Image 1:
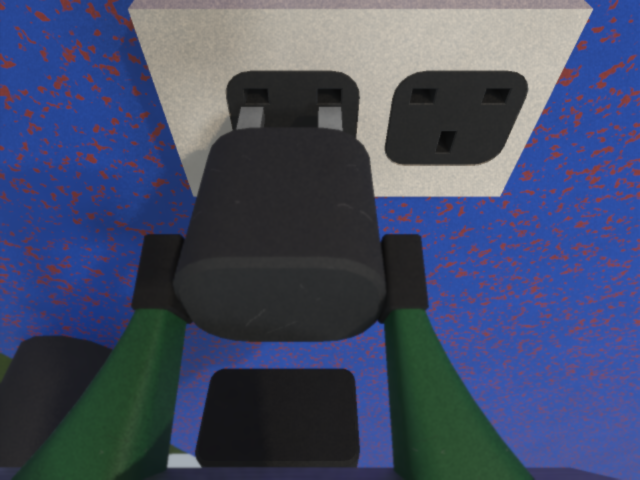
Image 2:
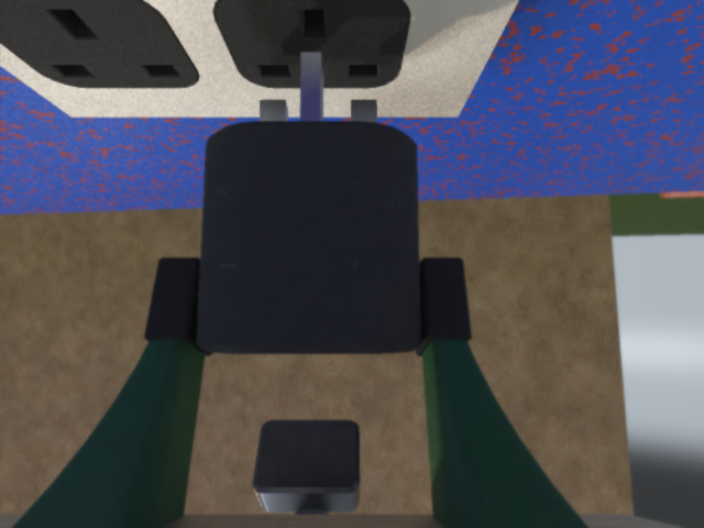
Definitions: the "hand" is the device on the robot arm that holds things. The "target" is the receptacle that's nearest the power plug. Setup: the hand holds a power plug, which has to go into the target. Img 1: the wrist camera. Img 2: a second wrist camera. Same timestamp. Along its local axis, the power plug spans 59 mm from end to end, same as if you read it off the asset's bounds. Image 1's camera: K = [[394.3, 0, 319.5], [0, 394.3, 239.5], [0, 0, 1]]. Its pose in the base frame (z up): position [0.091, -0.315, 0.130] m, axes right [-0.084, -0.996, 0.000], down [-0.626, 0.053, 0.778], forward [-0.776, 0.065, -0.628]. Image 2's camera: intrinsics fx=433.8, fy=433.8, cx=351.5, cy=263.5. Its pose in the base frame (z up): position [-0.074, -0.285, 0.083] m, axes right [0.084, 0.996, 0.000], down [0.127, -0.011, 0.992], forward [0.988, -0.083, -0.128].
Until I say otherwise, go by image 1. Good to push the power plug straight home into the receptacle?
Yes. It's lined up and straight, so push it straight in.
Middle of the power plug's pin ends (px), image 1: (293, 139)
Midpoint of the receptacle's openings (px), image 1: (294, 123)
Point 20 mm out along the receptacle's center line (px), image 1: (291, 164)
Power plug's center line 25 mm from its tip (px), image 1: (289, 197)
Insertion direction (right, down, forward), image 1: [0.00, -0.78, 0.63]
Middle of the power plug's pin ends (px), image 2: (315, 81)
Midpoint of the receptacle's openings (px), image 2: (316, 47)
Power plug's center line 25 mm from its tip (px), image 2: (314, 189)
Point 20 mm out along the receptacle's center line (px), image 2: (315, 131)
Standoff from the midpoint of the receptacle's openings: 8 mm
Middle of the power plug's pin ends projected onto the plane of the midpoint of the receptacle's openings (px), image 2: (316, 47)
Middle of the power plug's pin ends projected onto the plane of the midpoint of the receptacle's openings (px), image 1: (294, 123)
